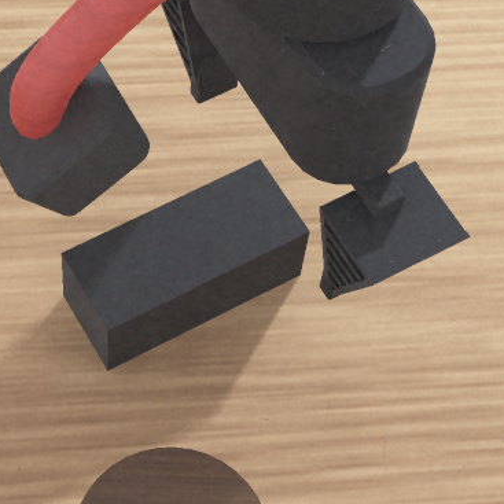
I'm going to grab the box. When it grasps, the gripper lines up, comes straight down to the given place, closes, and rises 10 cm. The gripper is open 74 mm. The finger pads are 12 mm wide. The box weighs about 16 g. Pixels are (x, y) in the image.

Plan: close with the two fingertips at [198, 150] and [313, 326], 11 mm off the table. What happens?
It's held firmly, and lifts cleanly.
